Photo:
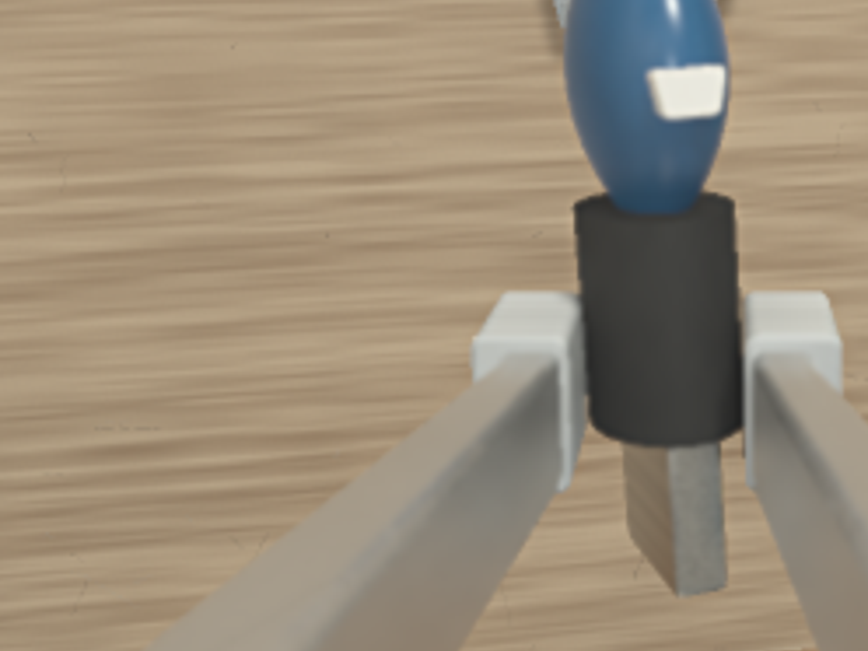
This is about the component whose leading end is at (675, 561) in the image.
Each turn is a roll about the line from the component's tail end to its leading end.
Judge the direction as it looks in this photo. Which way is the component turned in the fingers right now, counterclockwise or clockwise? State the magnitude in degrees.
20° counterclockwise

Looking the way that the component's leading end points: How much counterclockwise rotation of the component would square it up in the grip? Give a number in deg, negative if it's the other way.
-20
